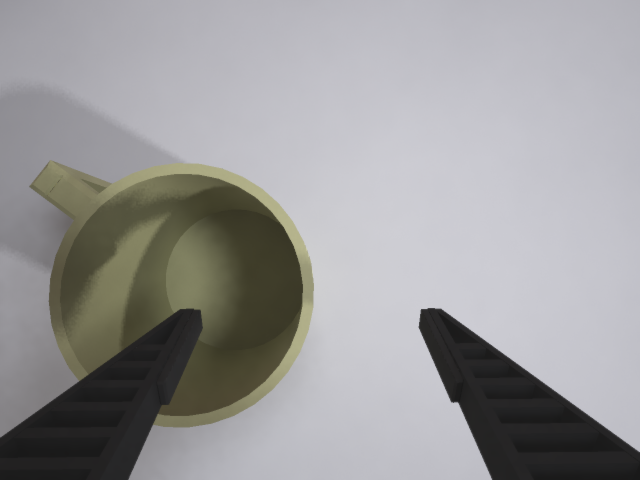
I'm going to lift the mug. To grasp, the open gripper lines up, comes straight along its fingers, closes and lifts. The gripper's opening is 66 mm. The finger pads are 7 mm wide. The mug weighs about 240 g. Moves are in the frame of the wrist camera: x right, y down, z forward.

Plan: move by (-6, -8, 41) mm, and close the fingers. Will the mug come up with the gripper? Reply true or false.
true

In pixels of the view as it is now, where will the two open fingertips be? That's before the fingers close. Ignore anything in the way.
(218, 279) and (380, 279)

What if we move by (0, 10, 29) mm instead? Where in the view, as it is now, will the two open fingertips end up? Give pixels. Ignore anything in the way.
(225, 328) and (399, 327)

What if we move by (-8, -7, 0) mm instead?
(175, 295) and (392, 294)

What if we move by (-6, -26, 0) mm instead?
(183, 233) and (401, 234)

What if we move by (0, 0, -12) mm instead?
(189, 327) and (430, 326)

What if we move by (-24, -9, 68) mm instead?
(194, 271) and (333, 271)

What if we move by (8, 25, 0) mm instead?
(229, 402) and (445, 400)

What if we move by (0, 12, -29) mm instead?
(164, 395) and (450, 393)
